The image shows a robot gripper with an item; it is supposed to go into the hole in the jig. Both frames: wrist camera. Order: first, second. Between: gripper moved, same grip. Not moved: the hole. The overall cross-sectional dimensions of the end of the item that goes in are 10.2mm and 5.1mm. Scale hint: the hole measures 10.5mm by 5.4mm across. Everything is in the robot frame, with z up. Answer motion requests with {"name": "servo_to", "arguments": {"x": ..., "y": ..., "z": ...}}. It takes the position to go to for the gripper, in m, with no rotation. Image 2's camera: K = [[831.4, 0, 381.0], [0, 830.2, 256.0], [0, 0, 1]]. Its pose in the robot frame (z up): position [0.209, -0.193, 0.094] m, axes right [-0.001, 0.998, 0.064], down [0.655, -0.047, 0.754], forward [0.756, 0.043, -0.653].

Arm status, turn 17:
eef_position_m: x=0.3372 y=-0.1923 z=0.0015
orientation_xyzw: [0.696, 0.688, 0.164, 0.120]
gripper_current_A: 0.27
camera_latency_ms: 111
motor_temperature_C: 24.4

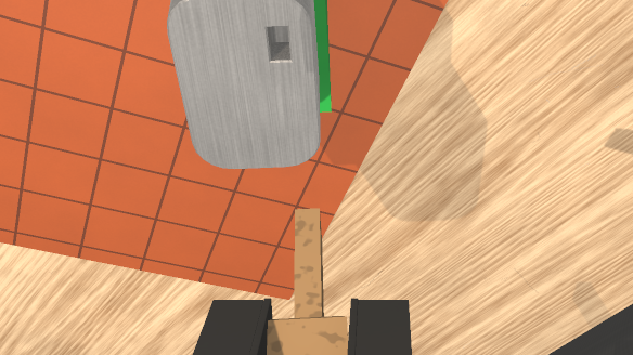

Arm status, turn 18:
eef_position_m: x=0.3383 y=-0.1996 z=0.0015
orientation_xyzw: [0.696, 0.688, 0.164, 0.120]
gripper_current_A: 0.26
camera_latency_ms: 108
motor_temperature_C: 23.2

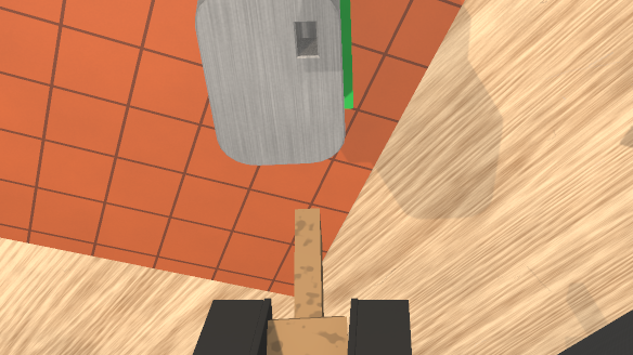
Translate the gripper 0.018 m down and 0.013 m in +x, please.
{"name": "servo_to", "arguments": {"x": 0.3513, "y": -0.1996, "z": -0.0165}}
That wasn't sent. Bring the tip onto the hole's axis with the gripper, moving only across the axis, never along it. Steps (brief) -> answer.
Now at x=0.3383 y=-0.1996 z=0.0015
Move by x=0.0001 y=-0.0001 z=0.0000
x: 0.3383 + 0.0001 = 0.3384
y: -0.1996 - 0.0001 = -0.1997
z: 0.0015 + 0.0000 = 0.0015
Answer: {"name": "servo_to", "arguments": {"x": 0.3384, "y": -0.1997, "z": 0.0015}}
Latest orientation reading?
[0.696, 0.688, 0.164, 0.120]
